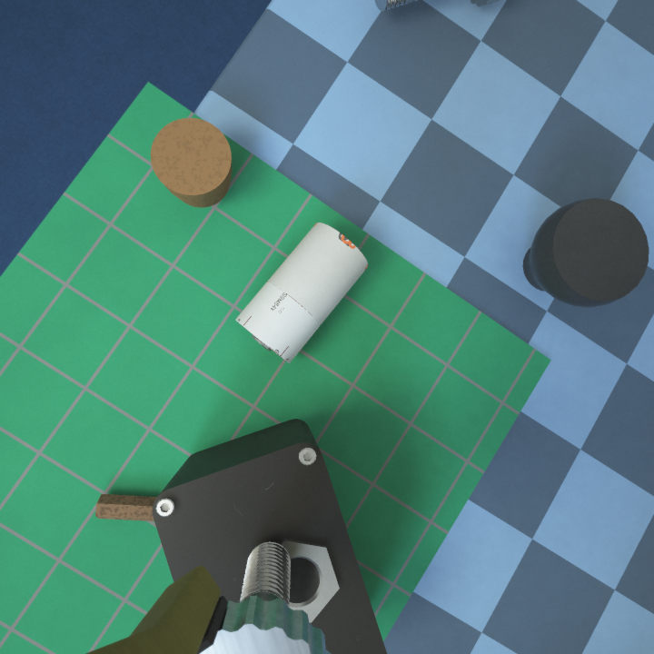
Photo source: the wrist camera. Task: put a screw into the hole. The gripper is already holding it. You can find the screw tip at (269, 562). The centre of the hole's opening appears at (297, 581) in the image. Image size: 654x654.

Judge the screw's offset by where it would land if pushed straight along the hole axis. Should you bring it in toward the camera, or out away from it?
Out away from it
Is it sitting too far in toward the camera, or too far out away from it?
Too far in toward the camera
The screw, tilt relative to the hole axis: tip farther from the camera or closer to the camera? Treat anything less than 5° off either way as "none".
none
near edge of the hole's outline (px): (296, 558)
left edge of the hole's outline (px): (275, 584)
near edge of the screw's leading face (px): (268, 542)
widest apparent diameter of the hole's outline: 47 px
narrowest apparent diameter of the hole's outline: 44 px
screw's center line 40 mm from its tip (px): (260, 631)
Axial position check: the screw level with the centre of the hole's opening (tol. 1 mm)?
yes
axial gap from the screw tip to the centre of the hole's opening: 0.001 m
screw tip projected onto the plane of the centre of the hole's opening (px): (269, 561)
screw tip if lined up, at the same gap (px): (297, 582)
